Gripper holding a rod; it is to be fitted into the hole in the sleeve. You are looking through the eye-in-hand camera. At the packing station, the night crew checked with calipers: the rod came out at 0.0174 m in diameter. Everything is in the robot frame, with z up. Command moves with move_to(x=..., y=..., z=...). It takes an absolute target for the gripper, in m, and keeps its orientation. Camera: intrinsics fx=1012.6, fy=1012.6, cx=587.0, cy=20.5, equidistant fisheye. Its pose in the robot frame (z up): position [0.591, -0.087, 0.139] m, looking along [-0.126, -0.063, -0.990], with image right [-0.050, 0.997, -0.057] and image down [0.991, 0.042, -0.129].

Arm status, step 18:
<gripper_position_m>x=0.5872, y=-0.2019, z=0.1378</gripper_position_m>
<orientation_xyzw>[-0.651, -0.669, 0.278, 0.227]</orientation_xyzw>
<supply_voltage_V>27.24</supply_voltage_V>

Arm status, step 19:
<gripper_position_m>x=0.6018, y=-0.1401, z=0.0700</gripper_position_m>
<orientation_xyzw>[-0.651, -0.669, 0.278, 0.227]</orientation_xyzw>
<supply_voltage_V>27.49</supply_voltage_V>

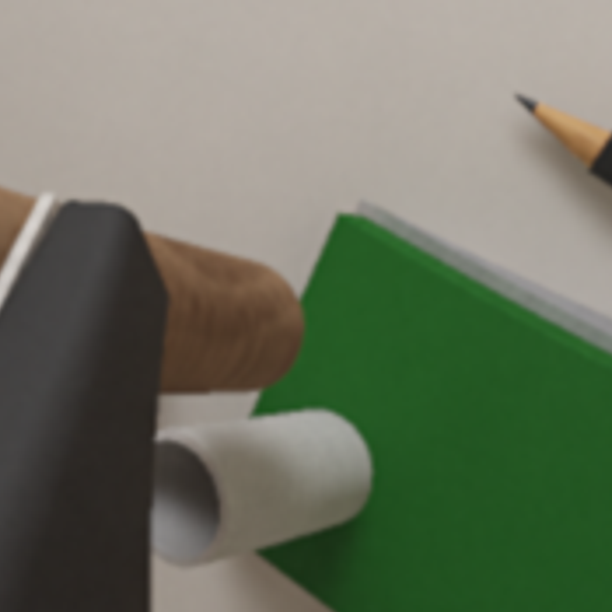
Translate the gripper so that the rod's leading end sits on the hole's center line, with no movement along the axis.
move_to(x=0.6295, y=-0.1543, z=0.0691)
